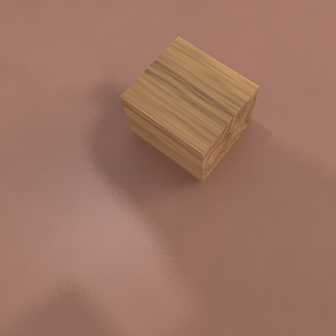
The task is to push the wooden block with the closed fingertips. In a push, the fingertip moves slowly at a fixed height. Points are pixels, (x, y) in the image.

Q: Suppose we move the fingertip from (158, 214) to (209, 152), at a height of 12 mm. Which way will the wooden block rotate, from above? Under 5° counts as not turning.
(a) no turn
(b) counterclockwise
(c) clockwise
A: b

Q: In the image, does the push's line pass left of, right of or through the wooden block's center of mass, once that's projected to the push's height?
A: Right of it
